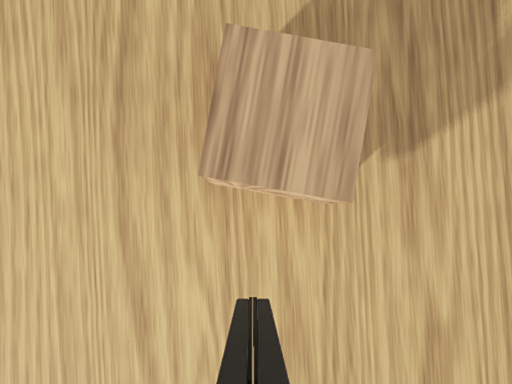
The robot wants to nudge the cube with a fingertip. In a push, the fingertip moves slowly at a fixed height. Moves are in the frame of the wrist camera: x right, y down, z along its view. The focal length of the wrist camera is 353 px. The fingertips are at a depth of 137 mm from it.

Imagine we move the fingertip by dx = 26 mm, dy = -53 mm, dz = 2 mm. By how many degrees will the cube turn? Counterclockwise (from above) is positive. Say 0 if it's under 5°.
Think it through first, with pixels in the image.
The push goes from (252, 307) to (318, 171).
In the image, it goes mostly up.
The center of mass is at (282, 128). Projected to the push's height, it's at (285, 119).
The push's line passes right of the center of mass.
Pushing up, right of the center of mass, turns it counterclockwise.
Answer: 17

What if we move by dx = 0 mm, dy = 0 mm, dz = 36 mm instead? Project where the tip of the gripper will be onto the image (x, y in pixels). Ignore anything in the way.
(253, 283)

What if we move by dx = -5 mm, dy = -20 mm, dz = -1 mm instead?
(239, 256)

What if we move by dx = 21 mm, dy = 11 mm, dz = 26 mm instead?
(299, 312)
